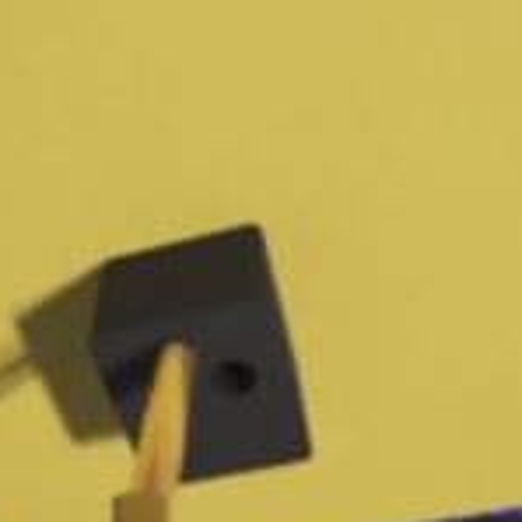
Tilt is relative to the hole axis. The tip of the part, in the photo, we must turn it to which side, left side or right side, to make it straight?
left

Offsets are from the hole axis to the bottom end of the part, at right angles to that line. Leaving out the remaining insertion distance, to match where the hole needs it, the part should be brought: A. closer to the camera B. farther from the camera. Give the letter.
B

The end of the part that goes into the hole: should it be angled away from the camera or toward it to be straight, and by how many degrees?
Away from the camera, 4°

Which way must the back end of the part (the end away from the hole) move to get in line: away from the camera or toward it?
Toward it

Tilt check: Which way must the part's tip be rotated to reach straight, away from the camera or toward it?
The tip must be rotated 4° away from the camera.

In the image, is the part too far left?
Yes

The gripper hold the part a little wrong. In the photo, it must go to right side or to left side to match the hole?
Right side

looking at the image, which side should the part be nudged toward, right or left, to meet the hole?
right
